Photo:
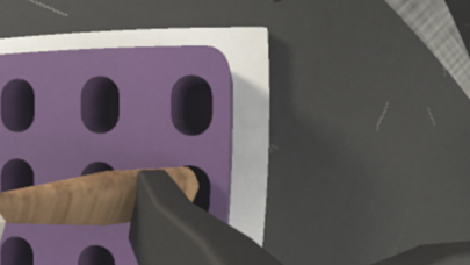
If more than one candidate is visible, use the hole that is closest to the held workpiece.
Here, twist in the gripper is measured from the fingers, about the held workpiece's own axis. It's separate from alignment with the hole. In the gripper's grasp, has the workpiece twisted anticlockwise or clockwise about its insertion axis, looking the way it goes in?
Clockwise
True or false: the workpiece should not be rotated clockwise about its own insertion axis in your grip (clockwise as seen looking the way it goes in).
True
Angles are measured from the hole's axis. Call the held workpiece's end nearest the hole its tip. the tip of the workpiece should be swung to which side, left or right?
left
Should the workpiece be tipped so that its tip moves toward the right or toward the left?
Its tip should move toward the left.
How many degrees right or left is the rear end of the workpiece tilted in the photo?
34° left.
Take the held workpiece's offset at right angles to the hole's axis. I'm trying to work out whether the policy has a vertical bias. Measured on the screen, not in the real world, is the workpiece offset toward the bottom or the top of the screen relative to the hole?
Top
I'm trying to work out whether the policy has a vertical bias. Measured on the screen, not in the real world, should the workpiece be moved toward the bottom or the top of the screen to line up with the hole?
Bottom
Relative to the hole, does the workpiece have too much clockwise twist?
Yes.
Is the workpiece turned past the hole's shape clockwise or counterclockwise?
clockwise
